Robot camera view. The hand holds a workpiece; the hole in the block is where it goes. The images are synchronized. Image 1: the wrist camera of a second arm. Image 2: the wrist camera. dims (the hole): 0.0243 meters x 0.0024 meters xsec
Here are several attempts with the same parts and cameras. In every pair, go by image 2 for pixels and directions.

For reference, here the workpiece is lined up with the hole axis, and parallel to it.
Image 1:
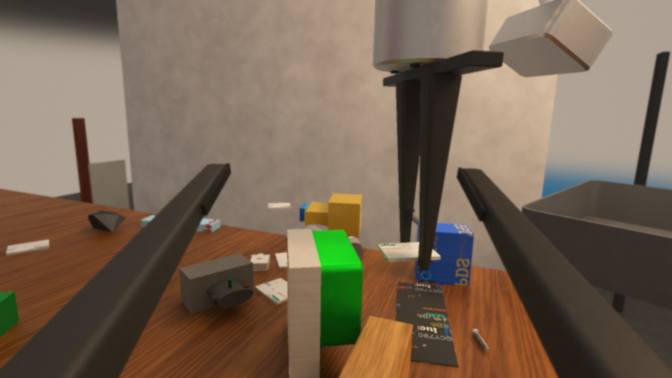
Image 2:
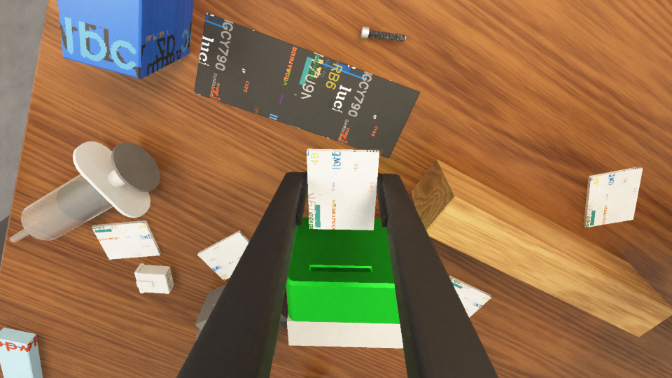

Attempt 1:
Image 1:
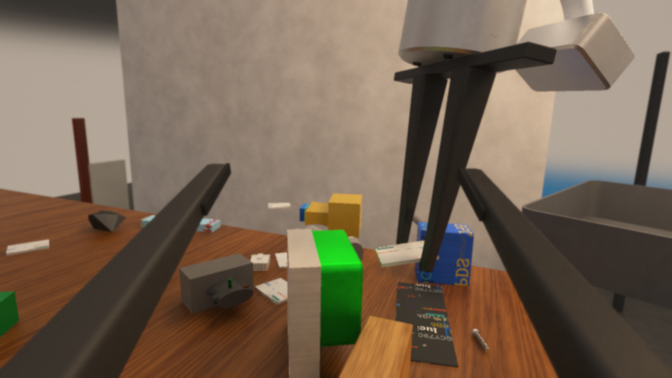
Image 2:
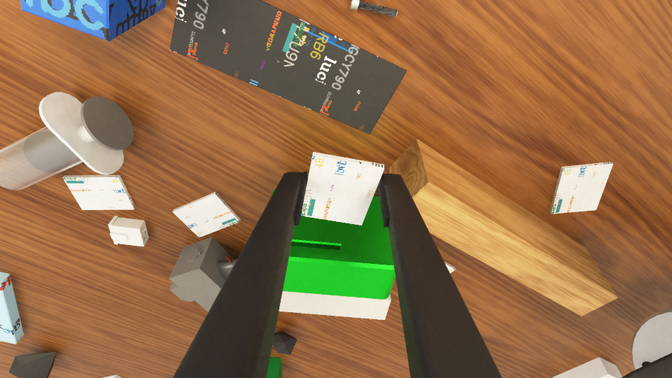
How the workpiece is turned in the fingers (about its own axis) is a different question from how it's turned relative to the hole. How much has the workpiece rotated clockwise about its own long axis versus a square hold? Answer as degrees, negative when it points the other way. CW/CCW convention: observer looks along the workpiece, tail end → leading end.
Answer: 2
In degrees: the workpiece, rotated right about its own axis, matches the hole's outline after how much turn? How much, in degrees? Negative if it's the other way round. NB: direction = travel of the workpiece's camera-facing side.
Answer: 0
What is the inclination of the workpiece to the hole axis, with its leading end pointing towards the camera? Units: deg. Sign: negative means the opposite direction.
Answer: -9
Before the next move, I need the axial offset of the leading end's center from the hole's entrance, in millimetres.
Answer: 15.6 mm
